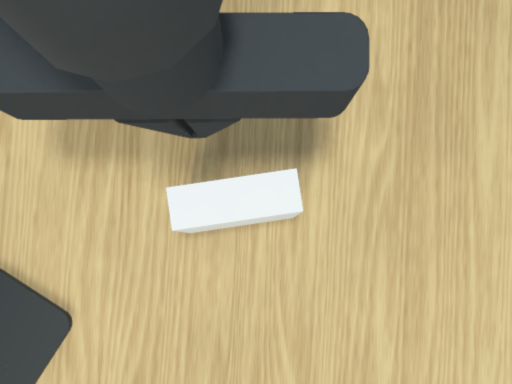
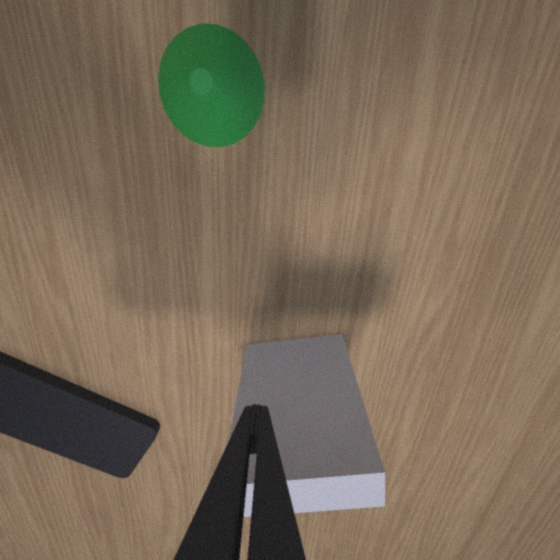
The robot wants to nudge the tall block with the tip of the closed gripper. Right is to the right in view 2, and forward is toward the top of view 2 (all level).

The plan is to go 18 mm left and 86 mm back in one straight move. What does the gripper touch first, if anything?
The tall block
